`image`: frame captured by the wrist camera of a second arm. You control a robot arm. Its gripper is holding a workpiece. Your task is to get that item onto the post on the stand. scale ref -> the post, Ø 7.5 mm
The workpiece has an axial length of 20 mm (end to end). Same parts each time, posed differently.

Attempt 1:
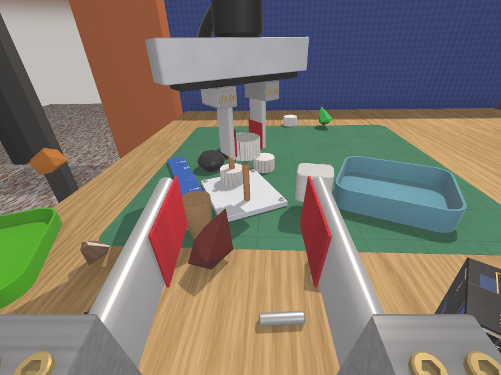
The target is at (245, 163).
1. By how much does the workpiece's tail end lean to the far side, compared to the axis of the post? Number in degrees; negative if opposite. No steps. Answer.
0

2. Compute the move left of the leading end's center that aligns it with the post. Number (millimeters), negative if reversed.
0.0

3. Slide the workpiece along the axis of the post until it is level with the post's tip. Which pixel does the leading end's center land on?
(245, 163)

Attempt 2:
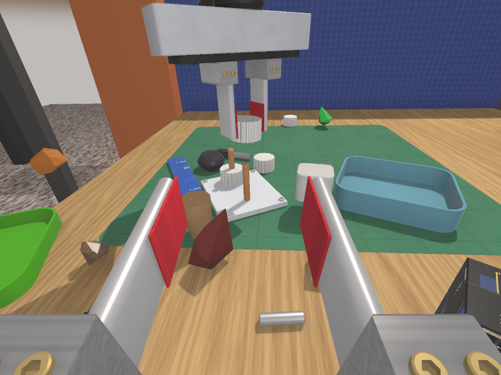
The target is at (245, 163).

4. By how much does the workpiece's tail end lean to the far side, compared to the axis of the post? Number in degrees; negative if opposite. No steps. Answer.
2

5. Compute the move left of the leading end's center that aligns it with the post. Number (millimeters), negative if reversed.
1.2

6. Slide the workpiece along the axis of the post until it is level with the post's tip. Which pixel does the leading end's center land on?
(246, 163)

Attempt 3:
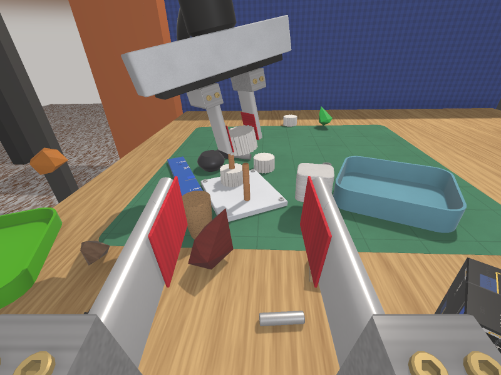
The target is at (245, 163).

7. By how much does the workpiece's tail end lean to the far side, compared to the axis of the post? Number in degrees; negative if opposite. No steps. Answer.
-3

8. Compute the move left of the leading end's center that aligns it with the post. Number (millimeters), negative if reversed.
-2.2

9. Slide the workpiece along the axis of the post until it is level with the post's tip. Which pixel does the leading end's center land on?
(243, 162)

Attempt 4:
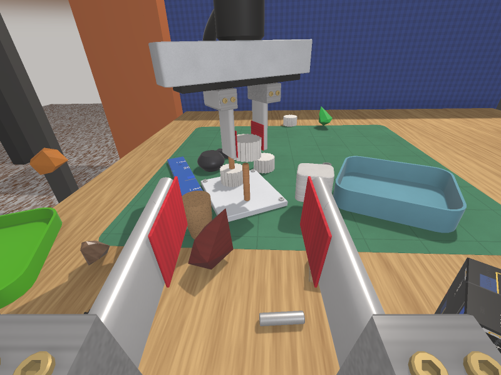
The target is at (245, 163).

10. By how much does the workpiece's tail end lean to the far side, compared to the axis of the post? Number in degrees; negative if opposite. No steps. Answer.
1

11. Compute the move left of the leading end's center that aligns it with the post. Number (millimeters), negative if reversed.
1.1

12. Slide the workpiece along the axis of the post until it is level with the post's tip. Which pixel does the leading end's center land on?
(246, 162)

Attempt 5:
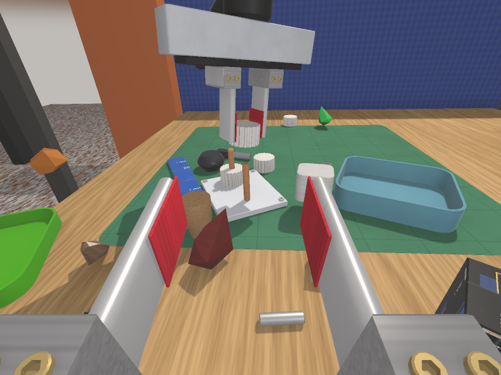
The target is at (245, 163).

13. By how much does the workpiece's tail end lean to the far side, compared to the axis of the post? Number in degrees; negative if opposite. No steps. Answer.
3

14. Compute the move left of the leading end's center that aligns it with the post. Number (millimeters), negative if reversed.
-0.8

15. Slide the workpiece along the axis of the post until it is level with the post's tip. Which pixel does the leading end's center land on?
(244, 162)

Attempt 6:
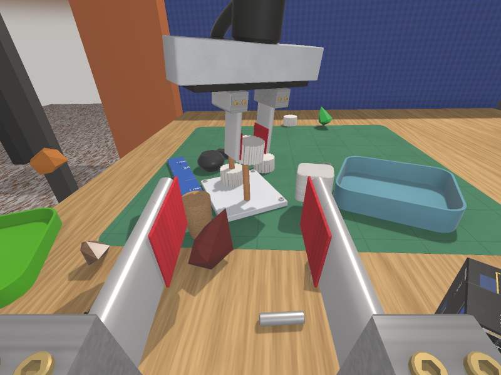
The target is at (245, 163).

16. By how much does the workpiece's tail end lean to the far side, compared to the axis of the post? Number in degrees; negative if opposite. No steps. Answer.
-2

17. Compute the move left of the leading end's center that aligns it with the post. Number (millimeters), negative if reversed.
3.0

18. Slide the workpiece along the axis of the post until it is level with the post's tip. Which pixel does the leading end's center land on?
(248, 164)

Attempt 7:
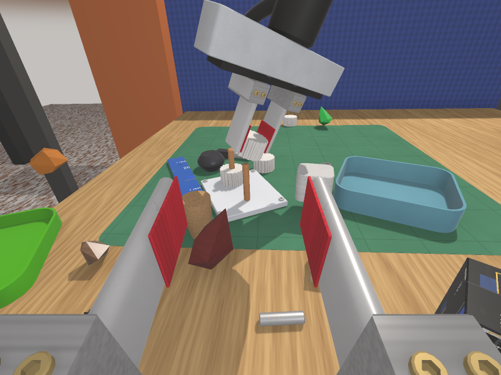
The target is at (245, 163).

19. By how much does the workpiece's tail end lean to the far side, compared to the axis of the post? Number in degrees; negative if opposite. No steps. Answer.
-1

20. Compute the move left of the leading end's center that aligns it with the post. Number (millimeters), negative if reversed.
1.8

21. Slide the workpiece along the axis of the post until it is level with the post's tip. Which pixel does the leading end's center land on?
(247, 165)

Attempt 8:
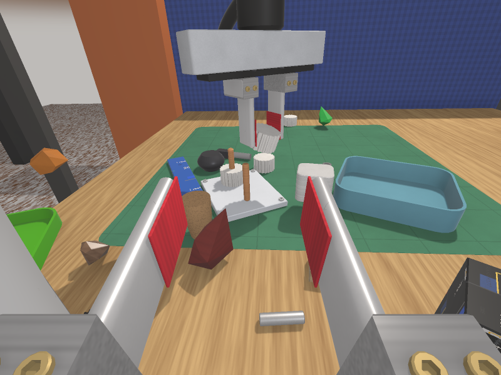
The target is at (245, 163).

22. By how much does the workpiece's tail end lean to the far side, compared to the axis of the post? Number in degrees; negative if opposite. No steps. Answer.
-5

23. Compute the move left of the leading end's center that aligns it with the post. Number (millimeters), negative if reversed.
17.8

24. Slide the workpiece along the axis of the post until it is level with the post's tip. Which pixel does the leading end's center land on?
(261, 158)
